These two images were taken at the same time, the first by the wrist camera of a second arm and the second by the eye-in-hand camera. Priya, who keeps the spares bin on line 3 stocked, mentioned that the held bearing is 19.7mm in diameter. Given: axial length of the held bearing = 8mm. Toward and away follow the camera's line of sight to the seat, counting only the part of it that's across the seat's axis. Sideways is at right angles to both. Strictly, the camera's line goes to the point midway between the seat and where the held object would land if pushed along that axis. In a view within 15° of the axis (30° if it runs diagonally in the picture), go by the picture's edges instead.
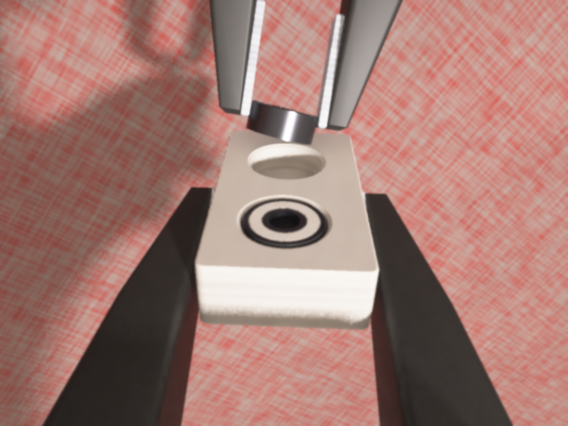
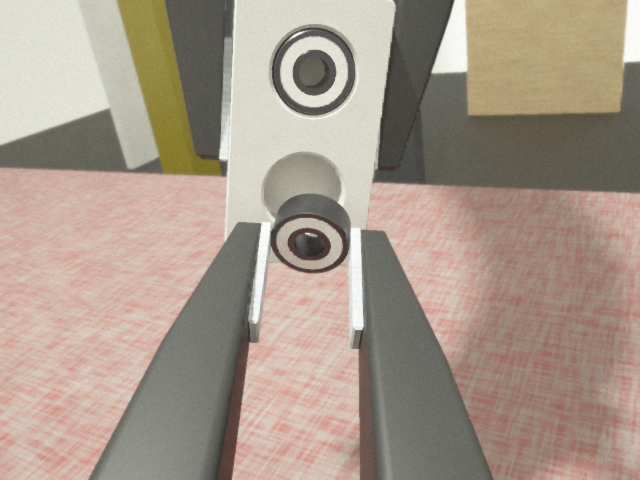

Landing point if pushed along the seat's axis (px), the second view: (310, 219)
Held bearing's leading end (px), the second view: (313, 225)
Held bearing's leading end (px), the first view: (278, 135)
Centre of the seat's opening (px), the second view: (303, 193)
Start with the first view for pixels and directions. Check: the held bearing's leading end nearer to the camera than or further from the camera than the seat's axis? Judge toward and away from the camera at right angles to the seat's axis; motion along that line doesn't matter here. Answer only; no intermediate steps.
Further
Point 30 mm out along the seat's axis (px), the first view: (290, 53)
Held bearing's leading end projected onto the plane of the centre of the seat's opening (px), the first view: (278, 149)
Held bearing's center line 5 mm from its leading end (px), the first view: (283, 118)
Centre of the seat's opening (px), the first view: (286, 160)
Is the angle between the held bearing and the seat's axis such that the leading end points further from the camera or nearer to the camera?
Nearer
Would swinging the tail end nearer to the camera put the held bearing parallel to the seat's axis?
Yes
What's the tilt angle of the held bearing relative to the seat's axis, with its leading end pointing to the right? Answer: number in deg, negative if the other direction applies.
-13
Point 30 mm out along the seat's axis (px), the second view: (320, 232)
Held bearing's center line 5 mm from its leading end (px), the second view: (310, 237)
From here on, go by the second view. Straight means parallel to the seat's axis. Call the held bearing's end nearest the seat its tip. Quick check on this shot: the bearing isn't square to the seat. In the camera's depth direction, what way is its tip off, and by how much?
Toward the camera, 13°
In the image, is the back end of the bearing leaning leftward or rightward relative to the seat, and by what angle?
Leftward, 20°
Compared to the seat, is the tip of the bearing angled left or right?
Right.
